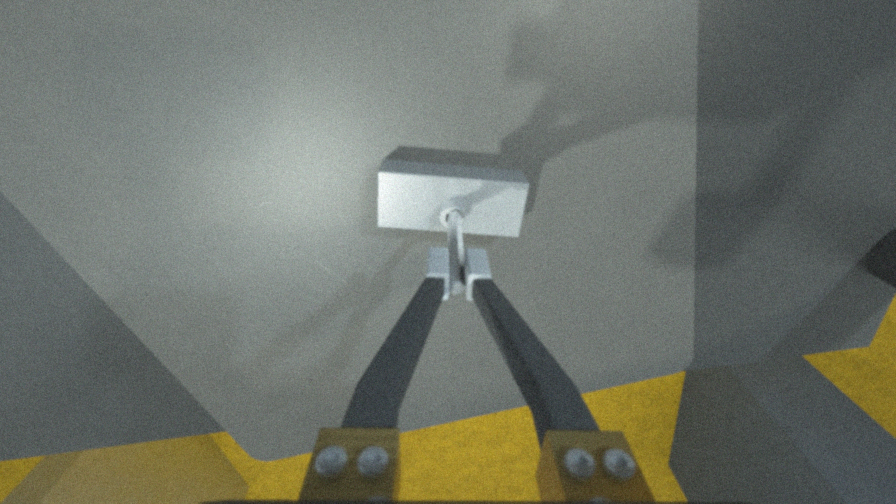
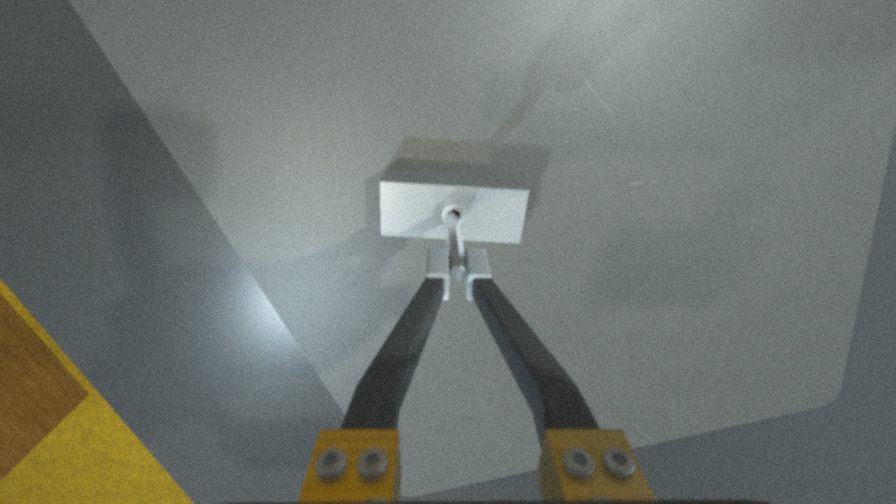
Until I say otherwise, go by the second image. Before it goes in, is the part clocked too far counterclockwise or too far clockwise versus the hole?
clockwise

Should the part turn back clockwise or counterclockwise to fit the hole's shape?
counterclockwise

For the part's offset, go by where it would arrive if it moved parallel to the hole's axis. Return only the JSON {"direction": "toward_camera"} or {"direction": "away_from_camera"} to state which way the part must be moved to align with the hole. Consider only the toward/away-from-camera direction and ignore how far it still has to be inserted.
{"direction": "toward_camera"}

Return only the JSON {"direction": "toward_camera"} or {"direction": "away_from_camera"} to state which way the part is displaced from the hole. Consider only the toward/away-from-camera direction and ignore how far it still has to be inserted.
{"direction": "away_from_camera"}

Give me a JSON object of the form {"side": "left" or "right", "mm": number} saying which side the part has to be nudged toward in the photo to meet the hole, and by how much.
{"side": "right", "mm": 1}

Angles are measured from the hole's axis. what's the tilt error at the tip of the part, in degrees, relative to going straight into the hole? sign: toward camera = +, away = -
-3°

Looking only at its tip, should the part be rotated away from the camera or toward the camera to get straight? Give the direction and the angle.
Toward the camera, 3°

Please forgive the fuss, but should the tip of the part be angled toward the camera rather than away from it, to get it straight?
Yes
